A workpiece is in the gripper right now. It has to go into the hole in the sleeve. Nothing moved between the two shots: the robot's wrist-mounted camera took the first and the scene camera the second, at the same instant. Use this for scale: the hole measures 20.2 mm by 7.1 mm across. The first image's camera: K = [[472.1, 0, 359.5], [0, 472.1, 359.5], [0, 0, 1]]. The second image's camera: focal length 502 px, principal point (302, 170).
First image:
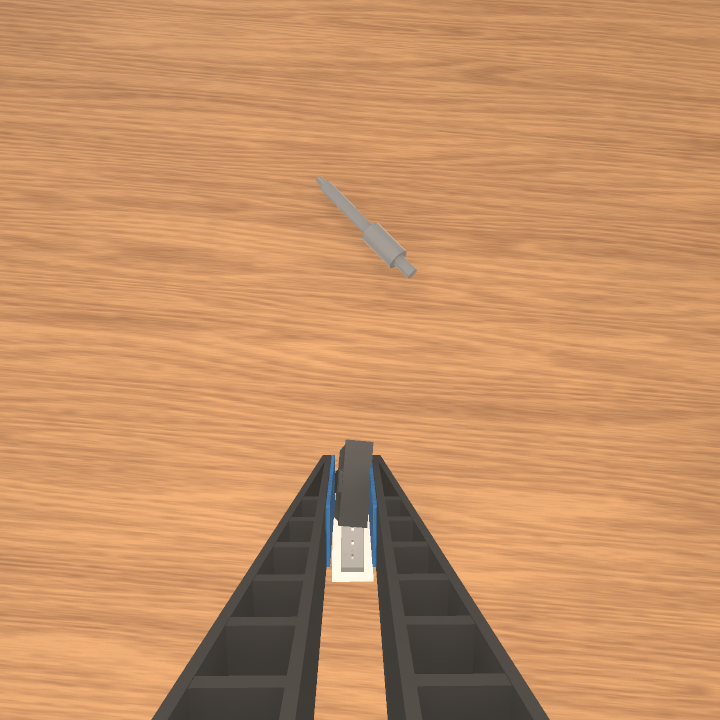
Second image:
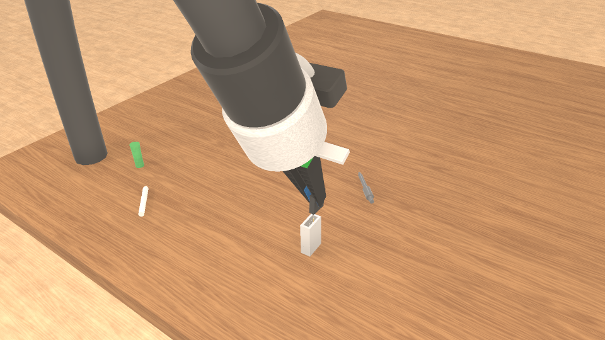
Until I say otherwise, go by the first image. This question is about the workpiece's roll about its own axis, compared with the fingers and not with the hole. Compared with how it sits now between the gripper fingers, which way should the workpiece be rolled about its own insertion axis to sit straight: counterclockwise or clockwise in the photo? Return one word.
counterclockwise
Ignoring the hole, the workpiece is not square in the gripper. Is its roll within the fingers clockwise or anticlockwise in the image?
Clockwise
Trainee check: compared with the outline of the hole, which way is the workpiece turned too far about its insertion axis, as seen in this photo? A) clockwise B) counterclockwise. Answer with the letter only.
A
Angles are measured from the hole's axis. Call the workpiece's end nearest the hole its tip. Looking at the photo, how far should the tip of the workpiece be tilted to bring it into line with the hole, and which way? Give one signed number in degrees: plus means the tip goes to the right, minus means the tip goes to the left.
5°
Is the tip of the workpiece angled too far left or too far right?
Too far left
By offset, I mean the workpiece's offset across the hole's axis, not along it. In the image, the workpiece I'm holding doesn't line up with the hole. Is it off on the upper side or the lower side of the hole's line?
upper
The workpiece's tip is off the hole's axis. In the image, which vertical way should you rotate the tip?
Down
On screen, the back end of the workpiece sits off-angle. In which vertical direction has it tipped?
Down
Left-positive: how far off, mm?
1.7 mm
